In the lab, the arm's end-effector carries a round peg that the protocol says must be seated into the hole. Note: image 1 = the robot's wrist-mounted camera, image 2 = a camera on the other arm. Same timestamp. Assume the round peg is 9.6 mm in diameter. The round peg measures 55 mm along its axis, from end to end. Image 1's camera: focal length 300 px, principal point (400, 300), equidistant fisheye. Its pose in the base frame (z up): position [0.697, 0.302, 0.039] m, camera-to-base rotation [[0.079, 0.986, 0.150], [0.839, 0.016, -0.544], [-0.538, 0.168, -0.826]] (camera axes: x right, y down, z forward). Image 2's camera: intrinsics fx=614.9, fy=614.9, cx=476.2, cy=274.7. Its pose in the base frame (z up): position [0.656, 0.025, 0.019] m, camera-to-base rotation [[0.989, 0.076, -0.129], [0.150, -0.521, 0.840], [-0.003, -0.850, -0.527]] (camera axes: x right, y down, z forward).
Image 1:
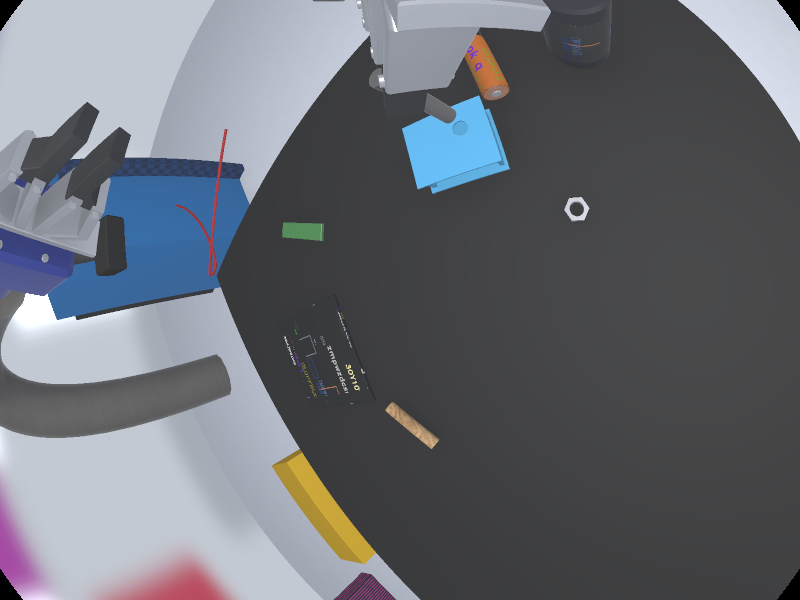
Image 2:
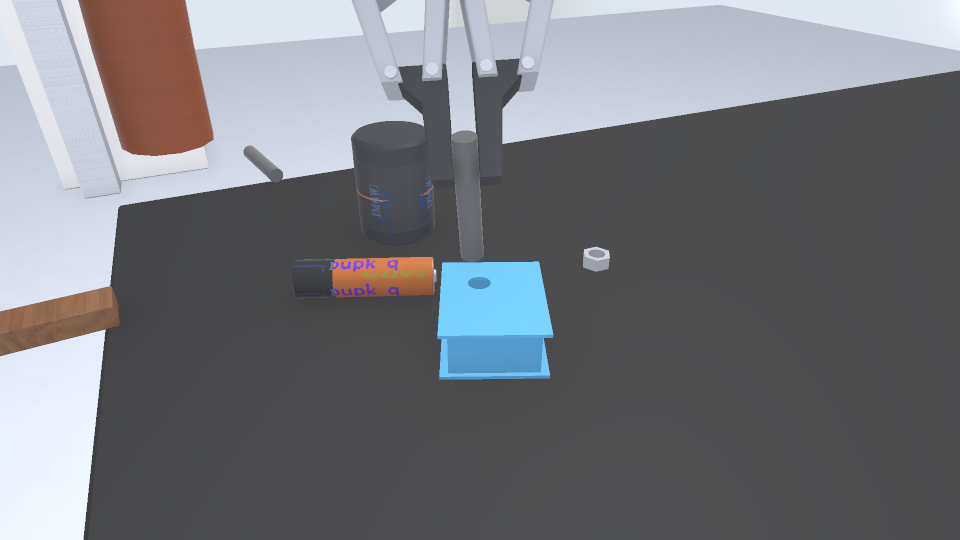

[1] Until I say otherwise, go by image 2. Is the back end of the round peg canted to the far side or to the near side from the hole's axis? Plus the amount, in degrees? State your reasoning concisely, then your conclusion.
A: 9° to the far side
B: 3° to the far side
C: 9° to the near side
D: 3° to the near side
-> Tip at (472, 254)
50 mm back along its center line: (464, 148)
If it were straight, that would be at (471, 139)
The difference has a component of 7.2 px to the near side
At about 0.93 px/mm, that's 7.2 / 0.93 = 7.7 mm
Its back end leans asin(7.7 / 50) = 9° that way, so its tip points to the far side
So: C
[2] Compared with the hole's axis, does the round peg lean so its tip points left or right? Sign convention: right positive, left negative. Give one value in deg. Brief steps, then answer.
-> Tip at (472, 254)
50 mm back along its center line: (464, 148)
If it were straight, that would be at (471, 139)
The difference has a component of 6.3 px left
At about 2.7 px/mm, that's 6.3 / 2.7 = 2.3 mm
Its back end leans asin(2.3 / 50) = 3° that way, so its tip points right
So: 3
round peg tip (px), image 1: (448, 115)
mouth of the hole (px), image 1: (460, 128)
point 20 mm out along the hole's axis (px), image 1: (446, 116)
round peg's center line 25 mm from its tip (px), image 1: (420, 99)
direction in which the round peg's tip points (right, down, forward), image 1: [0.67, -0.14, 0.73]
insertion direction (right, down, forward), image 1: [0.54, -0.17, 0.83]
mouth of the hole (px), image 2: (479, 282)
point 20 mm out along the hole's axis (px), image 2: (479, 242)
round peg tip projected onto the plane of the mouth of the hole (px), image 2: (472, 283)
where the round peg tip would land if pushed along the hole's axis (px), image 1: (458, 124)
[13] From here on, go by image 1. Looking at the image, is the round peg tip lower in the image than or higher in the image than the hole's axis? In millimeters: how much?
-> 2.7 mm higher
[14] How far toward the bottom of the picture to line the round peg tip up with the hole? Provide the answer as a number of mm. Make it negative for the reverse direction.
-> 2.7
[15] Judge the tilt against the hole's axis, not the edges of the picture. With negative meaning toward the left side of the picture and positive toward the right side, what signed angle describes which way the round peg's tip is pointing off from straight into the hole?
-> +9°
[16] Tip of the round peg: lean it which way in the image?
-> Left
